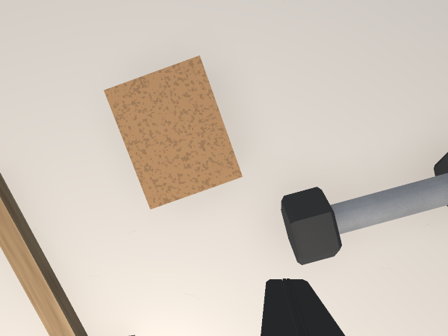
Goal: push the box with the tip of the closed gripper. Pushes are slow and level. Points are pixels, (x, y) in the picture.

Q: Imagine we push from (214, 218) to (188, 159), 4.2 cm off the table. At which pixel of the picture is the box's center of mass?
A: (179, 133)

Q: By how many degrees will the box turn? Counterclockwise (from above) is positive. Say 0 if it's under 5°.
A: 0
